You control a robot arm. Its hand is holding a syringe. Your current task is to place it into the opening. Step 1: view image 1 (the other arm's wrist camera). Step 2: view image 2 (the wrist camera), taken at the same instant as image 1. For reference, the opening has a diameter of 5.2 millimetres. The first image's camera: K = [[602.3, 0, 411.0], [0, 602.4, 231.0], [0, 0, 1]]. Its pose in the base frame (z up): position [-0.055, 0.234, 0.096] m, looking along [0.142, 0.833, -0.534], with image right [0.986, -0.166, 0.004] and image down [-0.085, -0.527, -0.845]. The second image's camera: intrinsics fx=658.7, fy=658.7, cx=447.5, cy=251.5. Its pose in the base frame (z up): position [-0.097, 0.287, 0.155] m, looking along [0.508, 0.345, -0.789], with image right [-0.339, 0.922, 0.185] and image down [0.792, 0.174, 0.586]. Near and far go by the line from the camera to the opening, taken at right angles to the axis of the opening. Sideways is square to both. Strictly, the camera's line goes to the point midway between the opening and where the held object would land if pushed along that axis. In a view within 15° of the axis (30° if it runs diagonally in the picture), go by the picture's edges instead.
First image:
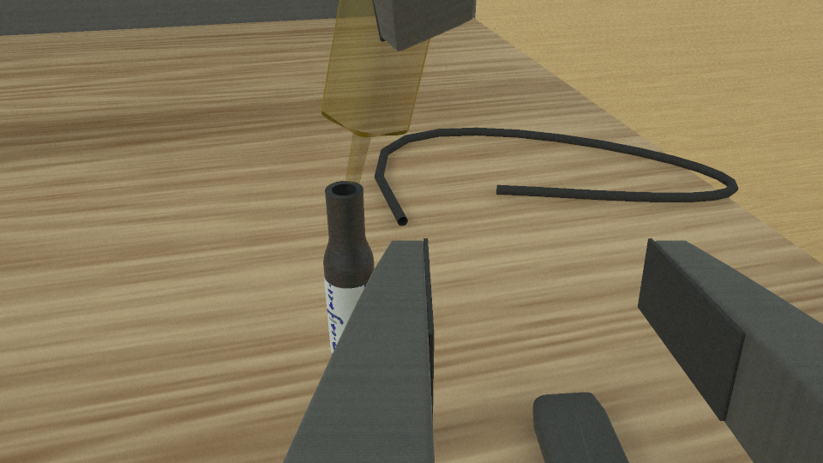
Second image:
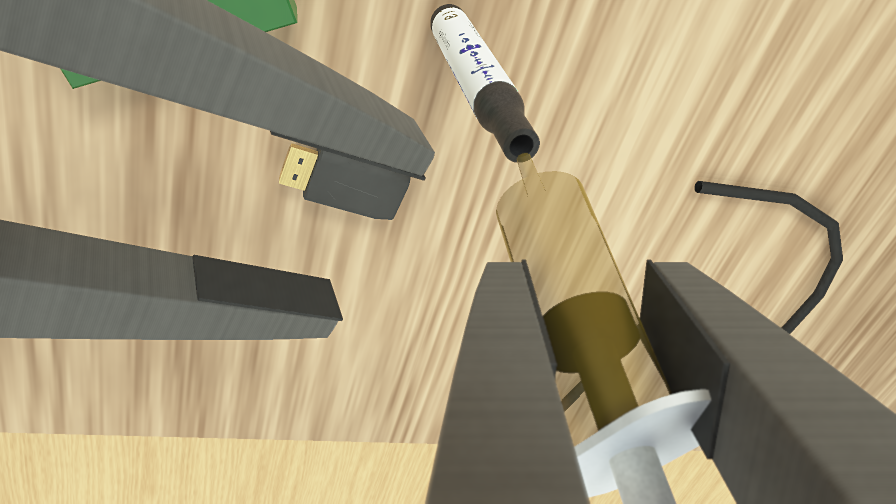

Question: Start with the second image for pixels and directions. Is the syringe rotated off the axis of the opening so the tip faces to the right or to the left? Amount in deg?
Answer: 7 deg right
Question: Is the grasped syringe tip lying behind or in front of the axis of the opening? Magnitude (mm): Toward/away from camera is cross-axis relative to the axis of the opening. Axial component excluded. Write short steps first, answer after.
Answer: The second image: tip at [523, 158], opening at [521, 145]
The first image: tip at [352, 180], opening at [344, 189]
Let g be the gap along the axis, d the offset away from the second image's camera, and s the offset to the right in the second image
s ≈ -0.9 mm
In the second image it looks 2.4 mm out along the axis: 0.53 g + 0.85 d + 0.01 s = 2.4
In the first image it looks 1.8 mm out along the axis: 0.88 g + 0.38 d + 0.28 s = 1.8
Solving: g = 1.5 mm, d = 1.9 mm
So: 1.9 mm behind
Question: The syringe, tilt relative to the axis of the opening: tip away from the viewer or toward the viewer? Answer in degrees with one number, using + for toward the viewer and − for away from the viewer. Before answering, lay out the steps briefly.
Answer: Tip at [523, 158]
50 mm back along its center line: [601, 371]
If it were straight, that would be at [617, 318]
The difference has a component of 47.9 px away from the viewer
At about 4.25 px/mm, that's 47.9 / 4.25 = 11.3 mm
Its rear end leans asin(11.3 / 50) = 13° that way, so its tip points toward the viewer
So: 13
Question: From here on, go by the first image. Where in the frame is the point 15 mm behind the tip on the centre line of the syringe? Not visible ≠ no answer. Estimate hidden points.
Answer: [367, 109]
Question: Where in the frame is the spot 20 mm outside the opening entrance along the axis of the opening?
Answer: [338, 95]
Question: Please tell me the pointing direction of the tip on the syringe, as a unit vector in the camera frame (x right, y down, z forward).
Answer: [-0.23, 0.89, 0.40]
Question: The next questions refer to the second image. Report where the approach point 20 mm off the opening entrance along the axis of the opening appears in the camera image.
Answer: [551, 196]
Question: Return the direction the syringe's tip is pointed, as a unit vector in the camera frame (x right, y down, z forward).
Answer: [-0.18, -0.77, 0.61]
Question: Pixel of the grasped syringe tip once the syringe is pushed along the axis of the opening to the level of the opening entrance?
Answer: [521, 154]
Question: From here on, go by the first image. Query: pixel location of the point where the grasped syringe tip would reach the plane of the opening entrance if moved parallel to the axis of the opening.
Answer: [353, 186]
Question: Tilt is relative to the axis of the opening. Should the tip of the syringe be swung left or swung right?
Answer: It should be swung right.
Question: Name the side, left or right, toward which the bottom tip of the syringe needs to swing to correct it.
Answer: right
